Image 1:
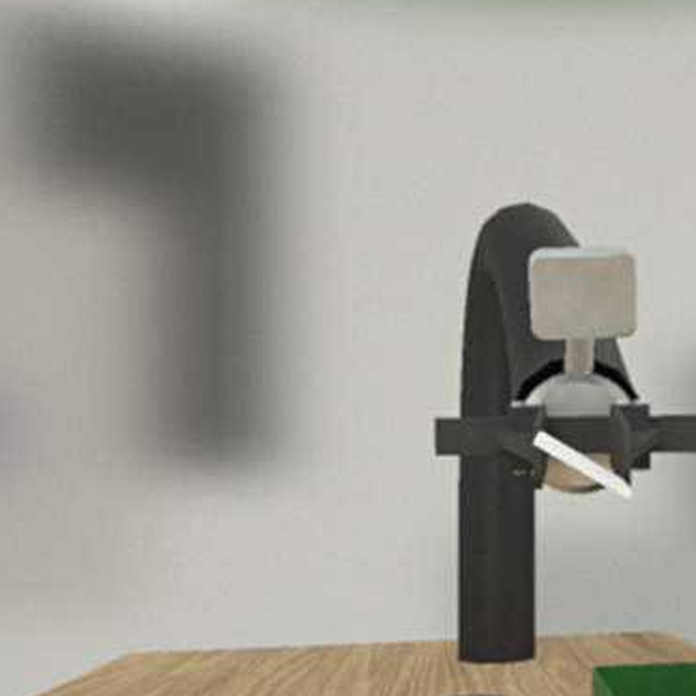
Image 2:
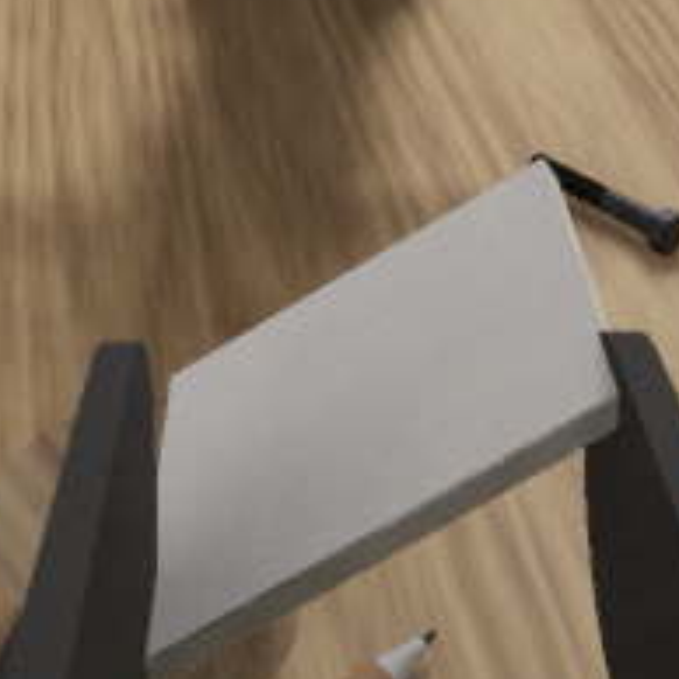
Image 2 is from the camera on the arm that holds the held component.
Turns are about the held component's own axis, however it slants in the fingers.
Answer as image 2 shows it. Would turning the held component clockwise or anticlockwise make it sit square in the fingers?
clockwise
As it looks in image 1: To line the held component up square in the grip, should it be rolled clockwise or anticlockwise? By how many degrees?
31° anticlockwise
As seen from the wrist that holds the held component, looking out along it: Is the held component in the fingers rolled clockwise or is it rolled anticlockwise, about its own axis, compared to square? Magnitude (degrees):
31° anticlockwise
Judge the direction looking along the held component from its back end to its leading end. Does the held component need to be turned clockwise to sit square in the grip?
yes
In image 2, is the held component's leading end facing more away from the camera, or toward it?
away
